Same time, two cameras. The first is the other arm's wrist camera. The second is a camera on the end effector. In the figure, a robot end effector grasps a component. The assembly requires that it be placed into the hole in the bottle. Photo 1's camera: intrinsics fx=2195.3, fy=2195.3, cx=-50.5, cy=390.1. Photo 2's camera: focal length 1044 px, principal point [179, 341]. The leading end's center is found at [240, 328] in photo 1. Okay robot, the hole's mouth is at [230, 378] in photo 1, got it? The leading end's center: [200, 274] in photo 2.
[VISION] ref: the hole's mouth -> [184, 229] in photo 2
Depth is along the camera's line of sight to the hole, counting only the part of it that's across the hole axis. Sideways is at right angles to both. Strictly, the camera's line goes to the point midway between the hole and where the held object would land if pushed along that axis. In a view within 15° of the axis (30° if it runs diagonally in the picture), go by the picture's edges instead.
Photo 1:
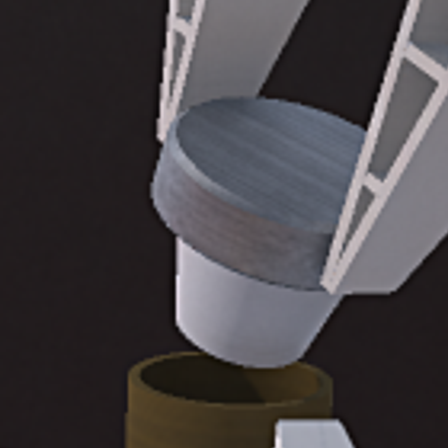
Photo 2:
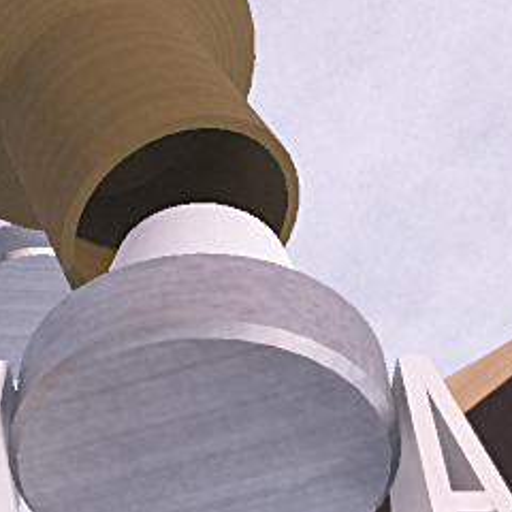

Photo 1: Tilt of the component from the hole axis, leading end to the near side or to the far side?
Far side

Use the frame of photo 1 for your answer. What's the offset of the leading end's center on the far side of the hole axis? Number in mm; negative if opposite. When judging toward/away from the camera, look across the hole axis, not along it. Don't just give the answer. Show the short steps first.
Photo 1: leading end at [240, 328], hole at [230, 378]
Photo 2: leading end at [200, 274], hole at [184, 229]
Let g be the gap along the axis, d the offset away from photo 1's camera, and s the offset to the right in photo 1
s ≈ 1.1 mm
In photo 1 it looks 7.0 mm out along the axis: 0.96 g + 0.28 d = 7.0
In photo 2 it looks 5.1 mm out along the axis: 0.67 g + 0.67 d + 0.33 s = 5.1
Solving: g = 7.4 mm, d = -0.3 mm
=> -0.3

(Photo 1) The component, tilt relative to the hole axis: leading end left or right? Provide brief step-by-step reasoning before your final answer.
Leading end at [240, 328]
20 mm back along its center line: [280, 207]
If it were straight, that would be at [247, 188]
The difference has a component of 33.0 px right
At about 7.37 px/mm, that's 33.0 / 7.37 = 4.5 mm
Its back end leans asin(4.5 / 20) = 13° that way, so its leading end points left
=> Left

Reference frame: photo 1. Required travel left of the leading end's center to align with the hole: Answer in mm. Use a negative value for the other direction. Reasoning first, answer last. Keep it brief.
Leading end at [240, 328], hole at [230, 378]
Gap along the axis ≈ 7.4 mm
Pushed straight in, it lands at [238, 379]
Its miss has a component of 7.9 px right
Scale that way ≈ 7.11 px/mm
Offset = 7.9 / 7.11 = 1.1 mm
=> 1.1
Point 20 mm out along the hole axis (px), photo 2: [255, 342]
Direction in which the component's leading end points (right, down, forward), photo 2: [0.01, -0.68, 0.73]
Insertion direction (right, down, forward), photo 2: [-0.35, -0.64, 0.68]
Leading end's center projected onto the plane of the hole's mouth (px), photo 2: [177, 235]
